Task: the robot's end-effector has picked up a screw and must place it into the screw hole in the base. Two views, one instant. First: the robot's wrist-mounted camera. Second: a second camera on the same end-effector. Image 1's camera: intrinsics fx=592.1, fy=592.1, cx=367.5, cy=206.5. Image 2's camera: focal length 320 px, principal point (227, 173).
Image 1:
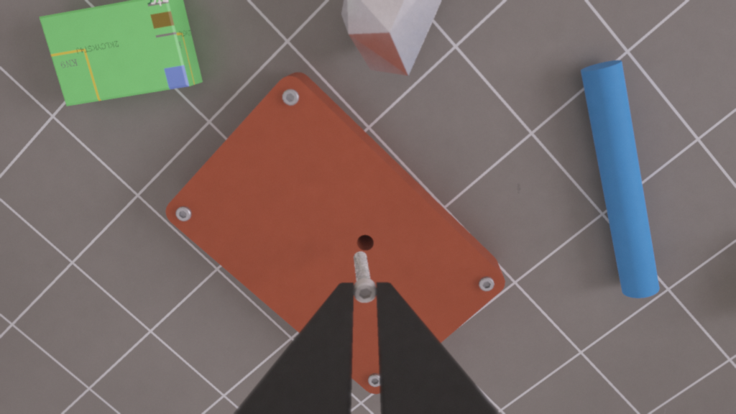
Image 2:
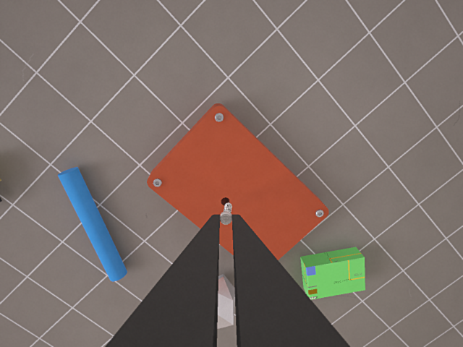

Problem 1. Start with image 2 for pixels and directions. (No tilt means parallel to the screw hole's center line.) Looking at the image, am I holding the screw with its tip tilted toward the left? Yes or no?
No
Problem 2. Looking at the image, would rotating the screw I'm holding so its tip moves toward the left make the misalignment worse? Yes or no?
No
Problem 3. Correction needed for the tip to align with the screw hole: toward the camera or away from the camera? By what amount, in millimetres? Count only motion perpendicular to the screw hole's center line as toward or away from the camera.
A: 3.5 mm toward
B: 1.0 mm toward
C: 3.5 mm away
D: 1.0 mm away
D
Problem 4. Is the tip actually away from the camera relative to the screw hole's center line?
No
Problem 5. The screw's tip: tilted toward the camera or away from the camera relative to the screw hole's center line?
Away
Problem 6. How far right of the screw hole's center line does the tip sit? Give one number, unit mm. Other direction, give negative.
1.3
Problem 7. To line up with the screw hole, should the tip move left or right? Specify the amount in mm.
1.3 mm left
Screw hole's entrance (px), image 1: (365, 242)
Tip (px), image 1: (360, 257)
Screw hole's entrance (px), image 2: (225, 201)
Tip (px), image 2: (228, 206)
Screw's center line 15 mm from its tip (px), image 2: (226, 215)
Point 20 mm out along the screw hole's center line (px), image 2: (227, 216)
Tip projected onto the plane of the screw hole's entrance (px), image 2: (227, 199)
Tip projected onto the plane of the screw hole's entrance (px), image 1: (361, 246)
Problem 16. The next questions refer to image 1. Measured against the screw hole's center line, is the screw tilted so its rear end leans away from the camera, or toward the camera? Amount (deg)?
5 deg away
